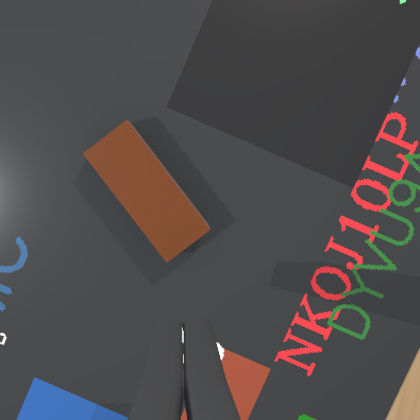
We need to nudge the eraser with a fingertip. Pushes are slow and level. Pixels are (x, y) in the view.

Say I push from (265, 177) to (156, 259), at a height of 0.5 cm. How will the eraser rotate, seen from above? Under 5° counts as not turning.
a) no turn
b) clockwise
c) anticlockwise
b
